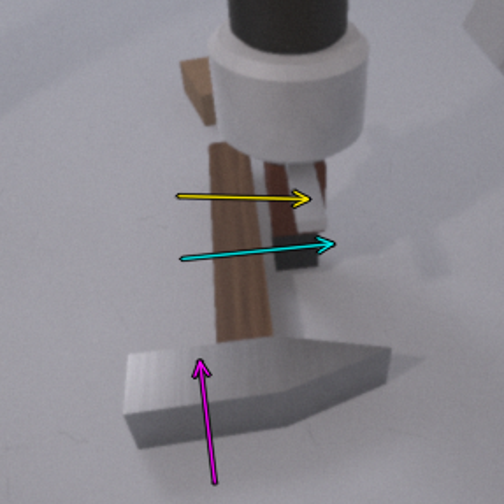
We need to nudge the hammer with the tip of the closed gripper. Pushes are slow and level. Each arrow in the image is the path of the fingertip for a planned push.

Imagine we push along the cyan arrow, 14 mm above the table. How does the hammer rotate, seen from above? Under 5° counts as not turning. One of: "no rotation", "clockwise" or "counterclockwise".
clockwise

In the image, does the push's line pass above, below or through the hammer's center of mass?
Above it

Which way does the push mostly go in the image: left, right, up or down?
right

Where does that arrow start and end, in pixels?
From (182, 258) to (332, 243)
